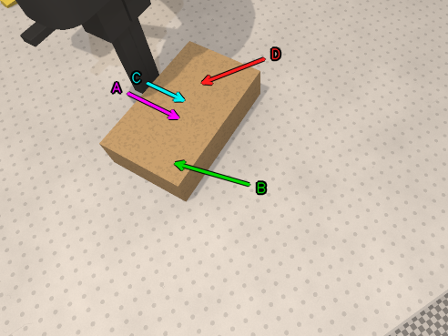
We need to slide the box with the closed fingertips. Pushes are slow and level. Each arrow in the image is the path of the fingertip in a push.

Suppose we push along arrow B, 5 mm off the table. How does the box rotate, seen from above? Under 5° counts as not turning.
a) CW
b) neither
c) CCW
a
